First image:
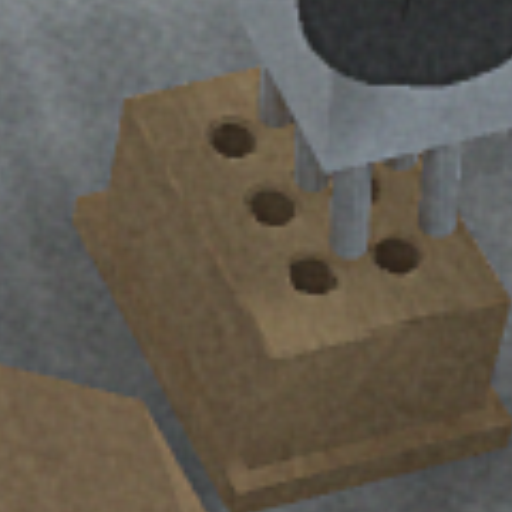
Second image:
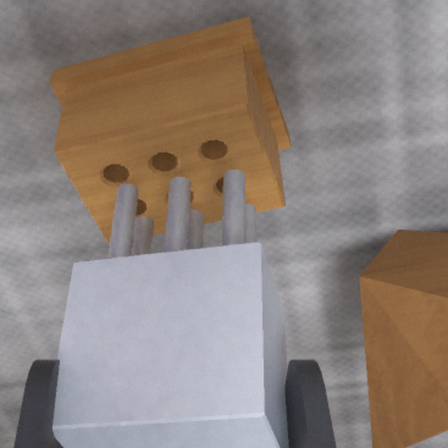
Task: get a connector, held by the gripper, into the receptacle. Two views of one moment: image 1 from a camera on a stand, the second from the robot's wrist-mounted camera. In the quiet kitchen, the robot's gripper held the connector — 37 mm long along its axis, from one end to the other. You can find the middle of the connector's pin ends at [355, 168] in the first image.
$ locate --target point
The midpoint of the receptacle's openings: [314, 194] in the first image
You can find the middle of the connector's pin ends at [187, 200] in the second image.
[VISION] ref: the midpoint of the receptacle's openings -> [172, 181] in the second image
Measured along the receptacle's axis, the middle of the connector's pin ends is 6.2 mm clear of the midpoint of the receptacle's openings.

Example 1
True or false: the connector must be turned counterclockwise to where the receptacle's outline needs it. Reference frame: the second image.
True
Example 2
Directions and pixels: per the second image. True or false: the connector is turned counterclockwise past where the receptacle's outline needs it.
False
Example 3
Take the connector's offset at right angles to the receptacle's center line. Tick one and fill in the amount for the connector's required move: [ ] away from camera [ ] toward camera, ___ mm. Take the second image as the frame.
Away from camera, 2.4 mm
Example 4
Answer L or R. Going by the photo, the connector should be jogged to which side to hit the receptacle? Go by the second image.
L
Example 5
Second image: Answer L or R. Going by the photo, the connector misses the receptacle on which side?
R
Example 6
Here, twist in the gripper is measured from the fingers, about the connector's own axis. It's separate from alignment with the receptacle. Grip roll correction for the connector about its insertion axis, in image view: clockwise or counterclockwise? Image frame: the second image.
clockwise
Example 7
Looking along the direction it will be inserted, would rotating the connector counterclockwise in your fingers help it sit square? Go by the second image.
No
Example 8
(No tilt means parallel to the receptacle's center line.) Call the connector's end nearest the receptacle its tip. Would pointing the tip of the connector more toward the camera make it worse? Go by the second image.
Yes
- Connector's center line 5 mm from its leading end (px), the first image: [357, 128]
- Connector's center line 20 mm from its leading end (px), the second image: [180, 322]
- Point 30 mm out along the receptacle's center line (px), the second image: [169, 350]
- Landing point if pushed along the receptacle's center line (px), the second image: [187, 170]
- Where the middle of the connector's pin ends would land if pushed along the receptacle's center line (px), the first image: [344, 214]
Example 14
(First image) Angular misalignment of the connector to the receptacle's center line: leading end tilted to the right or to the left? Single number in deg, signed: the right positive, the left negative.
6
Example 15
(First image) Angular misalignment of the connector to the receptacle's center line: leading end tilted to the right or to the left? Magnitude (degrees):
6° right
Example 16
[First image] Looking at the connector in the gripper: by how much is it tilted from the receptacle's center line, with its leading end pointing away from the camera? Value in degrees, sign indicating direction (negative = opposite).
-1
